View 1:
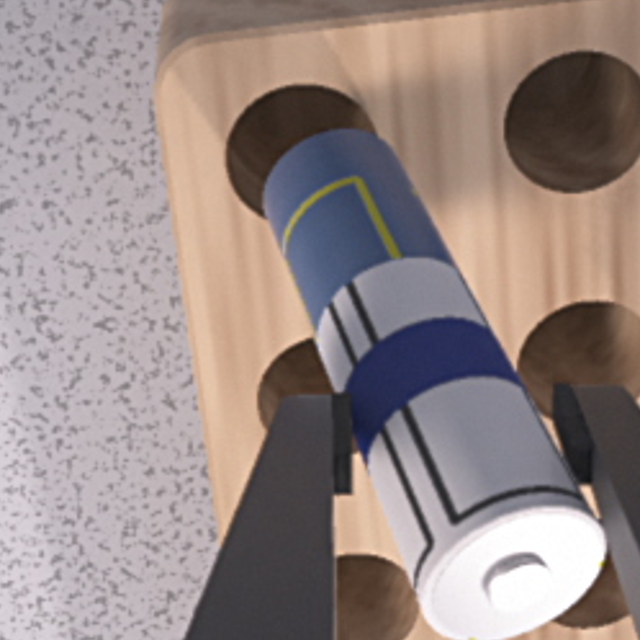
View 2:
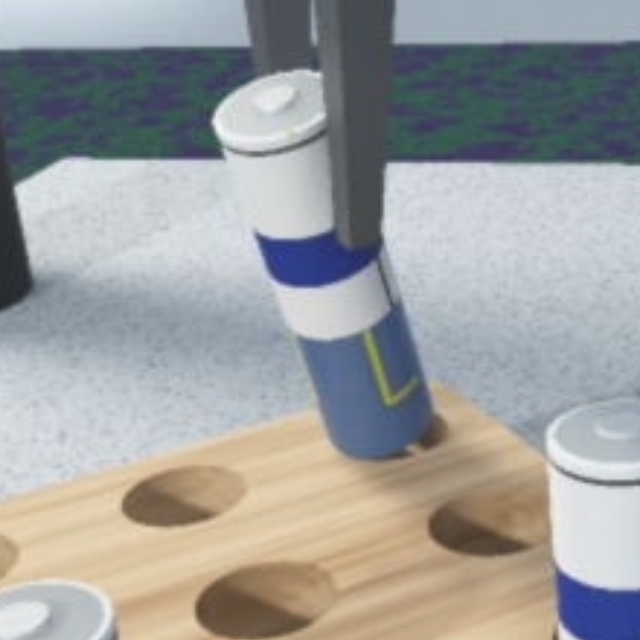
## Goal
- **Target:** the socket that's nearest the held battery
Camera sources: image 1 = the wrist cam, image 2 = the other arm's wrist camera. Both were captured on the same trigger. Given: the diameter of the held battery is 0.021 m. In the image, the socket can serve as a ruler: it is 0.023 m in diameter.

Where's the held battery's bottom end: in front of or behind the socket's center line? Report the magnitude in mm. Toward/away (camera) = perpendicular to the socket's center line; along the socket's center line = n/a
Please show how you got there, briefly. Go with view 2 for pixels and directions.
View 2: tip at (380, 420), socket at (390, 432)
View 1: tip at (332, 187), socket at (302, 156)
Let g be the gap along the axis, d the offset away from view 2's camera, and s the offset to the right in view 2
s ≈ -1.6 mm
In view 2 it looks 2.5 mm out along the axis: 0.9 g + 0.44 d = 2.5
In view 1 it looks 3.5 mm across the axis (right is positive): -0.9 d + 0.43 s = 3.5
Solving: g = 5.1 mm, d = -4.7 mm
So: in front, 4.7 mm
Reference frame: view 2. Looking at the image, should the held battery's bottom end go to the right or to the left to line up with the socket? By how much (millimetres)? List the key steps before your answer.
Tip at (380, 420), socket at (390, 432)
Gap along the axis ≈ 5.1 mm
Pushed straight in, it lands at (383, 444)
Its miss has a component of 8.1 px to the left
Scale that way ≈ 5.2 px/mm
Offset = 8.1 / 5.2 = 1.6 mm
So: right, 1.6 mm
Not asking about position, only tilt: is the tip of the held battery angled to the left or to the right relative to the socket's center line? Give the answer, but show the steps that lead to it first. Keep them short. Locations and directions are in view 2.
Tip at (380, 420)
50 mm back along its center line: (310, 205)
If it were straight, that would be at (352, 166)
The difference has a component of 45.1 px to the left
At about 5.81 px/mm, that's 45.1 / 5.81 = 7.8 mm
Its back end leans asin(7.8 / 50) = 9° that way, so its tip points to the right
So: right
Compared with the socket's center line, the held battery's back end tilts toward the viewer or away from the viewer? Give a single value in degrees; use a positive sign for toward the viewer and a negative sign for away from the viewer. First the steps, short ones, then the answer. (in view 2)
If it were straight, the held battery would be seen about 64° from end-on
It's seen about 50° from end-on
Its back end leans 64 - 50 = 14° toward the viewer, so its tip points away from the viewer
So: 14
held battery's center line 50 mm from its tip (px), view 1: (451, 439)
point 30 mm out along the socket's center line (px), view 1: (317, 248)
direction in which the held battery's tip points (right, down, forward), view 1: [-0.30, -0.53, 0.79]
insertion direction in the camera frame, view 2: [0.07, 0.91, 0.40]
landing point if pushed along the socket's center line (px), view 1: (329, 173)
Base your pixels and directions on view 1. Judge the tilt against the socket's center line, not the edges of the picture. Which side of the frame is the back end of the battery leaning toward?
Right
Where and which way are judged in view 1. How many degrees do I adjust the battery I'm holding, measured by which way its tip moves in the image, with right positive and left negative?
9°
